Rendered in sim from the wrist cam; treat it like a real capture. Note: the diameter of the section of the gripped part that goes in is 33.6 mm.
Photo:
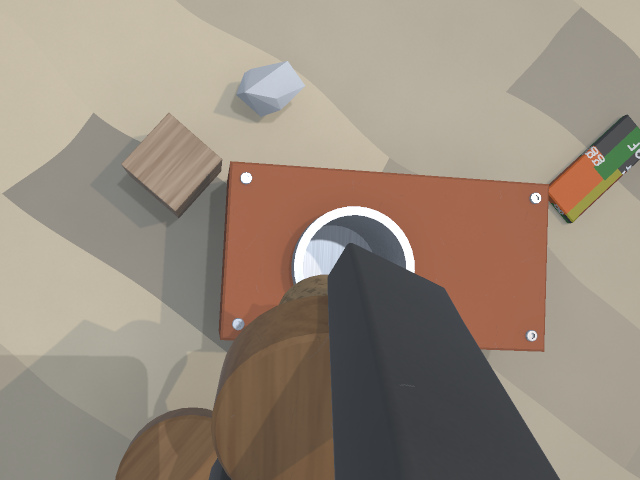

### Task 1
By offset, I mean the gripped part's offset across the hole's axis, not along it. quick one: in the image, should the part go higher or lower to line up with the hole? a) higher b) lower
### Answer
a
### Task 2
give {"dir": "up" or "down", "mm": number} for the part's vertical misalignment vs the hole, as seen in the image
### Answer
{"dir": "down", "mm": 14.0}
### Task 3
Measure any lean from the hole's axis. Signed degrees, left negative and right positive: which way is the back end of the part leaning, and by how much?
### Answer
-8°
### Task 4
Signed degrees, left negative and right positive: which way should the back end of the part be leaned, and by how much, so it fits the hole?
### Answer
+8°
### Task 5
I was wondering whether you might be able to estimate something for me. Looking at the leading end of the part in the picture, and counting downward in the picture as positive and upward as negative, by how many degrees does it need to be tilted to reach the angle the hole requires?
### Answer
+28°
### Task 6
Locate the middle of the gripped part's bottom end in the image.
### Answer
(326, 318)
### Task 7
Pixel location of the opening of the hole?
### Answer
(355, 267)
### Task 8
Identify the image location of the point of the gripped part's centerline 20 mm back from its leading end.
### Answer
(327, 363)
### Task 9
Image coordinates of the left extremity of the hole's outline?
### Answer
(302, 267)
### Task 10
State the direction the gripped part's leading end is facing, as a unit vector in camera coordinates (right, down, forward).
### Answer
[0.00, -0.42, 0.91]
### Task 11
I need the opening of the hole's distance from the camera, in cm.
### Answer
23.6 cm
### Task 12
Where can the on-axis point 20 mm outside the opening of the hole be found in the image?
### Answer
(368, 266)
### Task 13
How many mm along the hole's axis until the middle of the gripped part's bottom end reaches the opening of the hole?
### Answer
Unclear from nearly end-on: about 41 to 66 mm. A side view would help.
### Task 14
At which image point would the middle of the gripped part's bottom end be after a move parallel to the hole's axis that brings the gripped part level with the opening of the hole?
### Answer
(302, 311)
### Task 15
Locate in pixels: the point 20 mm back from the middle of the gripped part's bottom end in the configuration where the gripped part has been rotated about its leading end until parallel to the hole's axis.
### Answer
(340, 323)
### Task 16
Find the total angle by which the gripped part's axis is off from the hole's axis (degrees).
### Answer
29
